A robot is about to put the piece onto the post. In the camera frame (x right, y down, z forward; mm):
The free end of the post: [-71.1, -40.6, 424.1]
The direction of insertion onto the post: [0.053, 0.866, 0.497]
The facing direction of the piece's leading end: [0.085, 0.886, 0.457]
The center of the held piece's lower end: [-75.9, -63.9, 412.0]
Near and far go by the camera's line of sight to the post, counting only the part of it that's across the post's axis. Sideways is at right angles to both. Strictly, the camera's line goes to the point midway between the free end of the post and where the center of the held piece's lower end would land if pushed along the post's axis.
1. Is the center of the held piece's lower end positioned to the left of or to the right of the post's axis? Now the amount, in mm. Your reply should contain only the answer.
Left, 3.0 mm
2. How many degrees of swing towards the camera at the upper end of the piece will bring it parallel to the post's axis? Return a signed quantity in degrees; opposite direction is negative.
3
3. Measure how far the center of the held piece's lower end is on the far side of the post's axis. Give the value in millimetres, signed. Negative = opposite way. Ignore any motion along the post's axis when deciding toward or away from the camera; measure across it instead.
1.7
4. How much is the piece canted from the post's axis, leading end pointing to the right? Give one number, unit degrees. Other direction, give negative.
1
